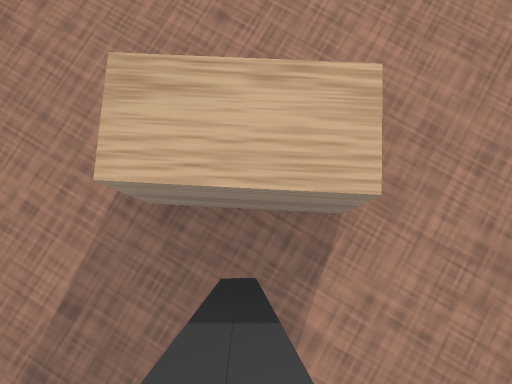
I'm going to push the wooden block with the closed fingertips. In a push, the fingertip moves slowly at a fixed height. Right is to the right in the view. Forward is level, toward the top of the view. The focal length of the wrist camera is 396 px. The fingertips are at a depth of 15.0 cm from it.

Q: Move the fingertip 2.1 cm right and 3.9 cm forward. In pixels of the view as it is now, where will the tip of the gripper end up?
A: (292, 182)

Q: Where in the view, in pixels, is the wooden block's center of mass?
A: (244, 145)

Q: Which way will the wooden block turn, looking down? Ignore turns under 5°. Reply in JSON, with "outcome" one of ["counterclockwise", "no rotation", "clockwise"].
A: {"outcome": "counterclockwise"}

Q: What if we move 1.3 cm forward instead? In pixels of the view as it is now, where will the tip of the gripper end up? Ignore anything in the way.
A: (239, 250)

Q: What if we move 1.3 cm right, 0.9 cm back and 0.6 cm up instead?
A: (274, 313)

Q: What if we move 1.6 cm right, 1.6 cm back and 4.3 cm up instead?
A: (287, 361)
